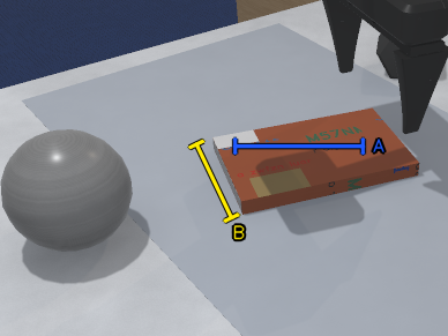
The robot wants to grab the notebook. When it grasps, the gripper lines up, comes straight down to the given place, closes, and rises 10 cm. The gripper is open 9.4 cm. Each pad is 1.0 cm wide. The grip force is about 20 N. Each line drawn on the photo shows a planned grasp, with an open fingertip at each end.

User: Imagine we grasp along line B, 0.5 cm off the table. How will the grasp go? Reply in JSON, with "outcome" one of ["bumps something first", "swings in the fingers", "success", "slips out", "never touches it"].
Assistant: {"outcome": "never touches it"}
